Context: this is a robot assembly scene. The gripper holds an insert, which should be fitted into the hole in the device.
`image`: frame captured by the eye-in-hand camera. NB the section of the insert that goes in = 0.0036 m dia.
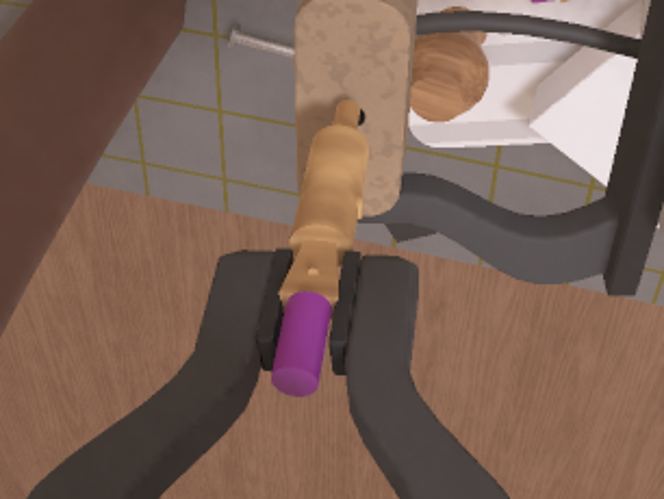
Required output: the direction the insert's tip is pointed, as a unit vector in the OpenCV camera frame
[0.07, -0.75, 0.65]
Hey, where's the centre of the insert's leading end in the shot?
x=348, y=108
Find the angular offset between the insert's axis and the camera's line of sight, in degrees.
40
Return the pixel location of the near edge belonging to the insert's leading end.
x=350, y=99
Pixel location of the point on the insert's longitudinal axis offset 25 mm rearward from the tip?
x=325, y=223
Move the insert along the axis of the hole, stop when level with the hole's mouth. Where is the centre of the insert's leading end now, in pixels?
x=350, y=100
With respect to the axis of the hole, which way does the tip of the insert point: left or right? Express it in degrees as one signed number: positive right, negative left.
0
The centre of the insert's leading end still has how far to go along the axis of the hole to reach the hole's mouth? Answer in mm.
2.1 mm
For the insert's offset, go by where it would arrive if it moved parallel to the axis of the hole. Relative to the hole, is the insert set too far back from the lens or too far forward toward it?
Too far forward toward the lens, 3.2 mm.
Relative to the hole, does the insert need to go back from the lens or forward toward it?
Back from the lens, 3.2 mm.
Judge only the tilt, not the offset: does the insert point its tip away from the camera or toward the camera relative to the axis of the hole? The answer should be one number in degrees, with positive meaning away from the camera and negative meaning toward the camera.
0
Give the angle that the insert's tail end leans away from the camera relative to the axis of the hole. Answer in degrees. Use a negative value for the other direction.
0
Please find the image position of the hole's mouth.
x=351, y=116
